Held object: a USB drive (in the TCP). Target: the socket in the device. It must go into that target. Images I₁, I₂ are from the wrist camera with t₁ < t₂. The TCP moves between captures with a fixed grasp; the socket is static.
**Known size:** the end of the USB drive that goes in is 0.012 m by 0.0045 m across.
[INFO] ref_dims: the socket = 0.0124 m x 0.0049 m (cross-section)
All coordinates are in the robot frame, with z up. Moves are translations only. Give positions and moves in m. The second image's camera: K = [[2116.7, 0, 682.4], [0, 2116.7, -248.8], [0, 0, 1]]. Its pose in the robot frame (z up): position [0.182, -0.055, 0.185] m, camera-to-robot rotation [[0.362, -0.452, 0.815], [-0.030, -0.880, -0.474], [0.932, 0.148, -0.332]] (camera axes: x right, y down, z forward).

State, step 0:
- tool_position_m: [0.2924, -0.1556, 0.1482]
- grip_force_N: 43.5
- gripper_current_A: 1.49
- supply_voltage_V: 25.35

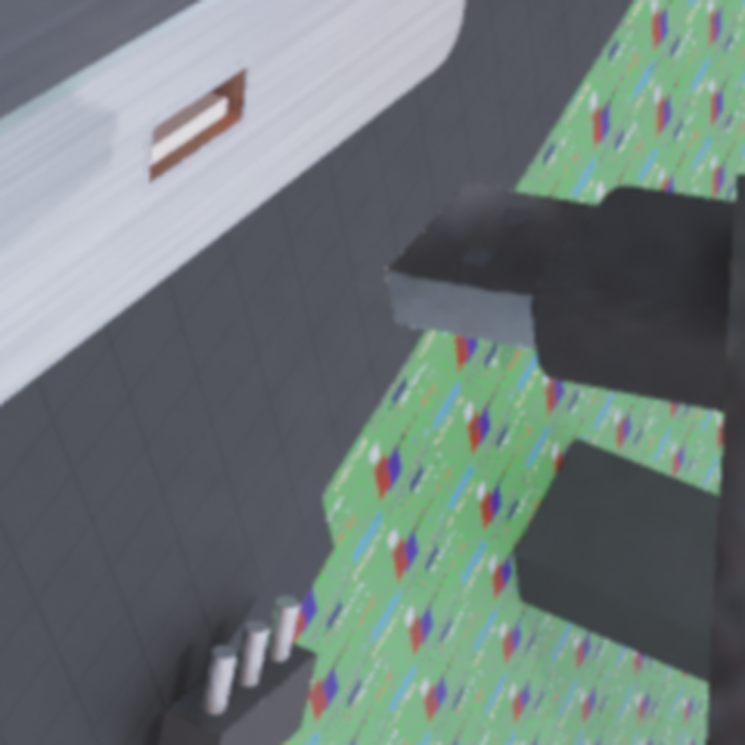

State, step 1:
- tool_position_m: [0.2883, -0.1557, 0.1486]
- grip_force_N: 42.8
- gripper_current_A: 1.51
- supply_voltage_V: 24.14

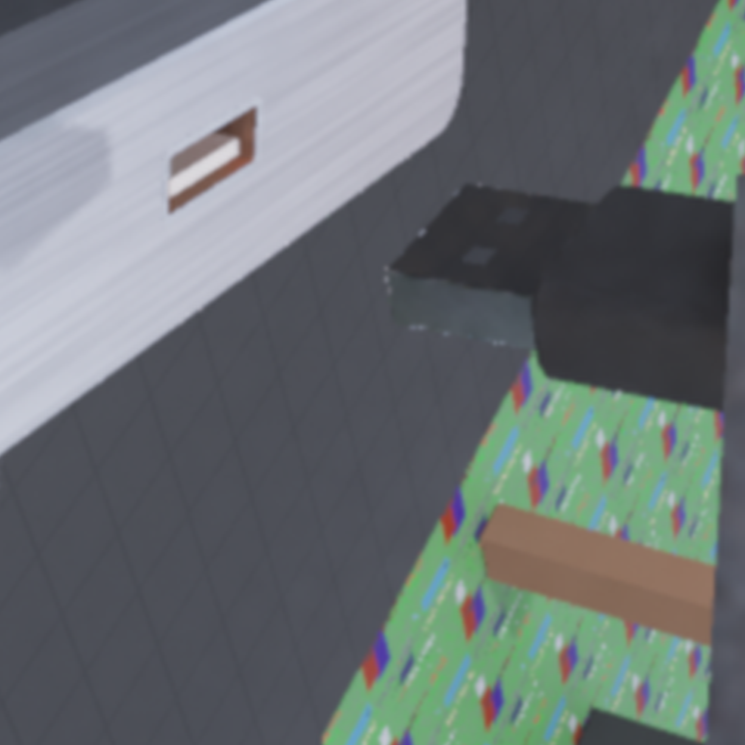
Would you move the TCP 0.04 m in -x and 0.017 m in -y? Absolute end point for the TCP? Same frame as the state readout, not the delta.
[0.2483, -0.1727, 0.1486]
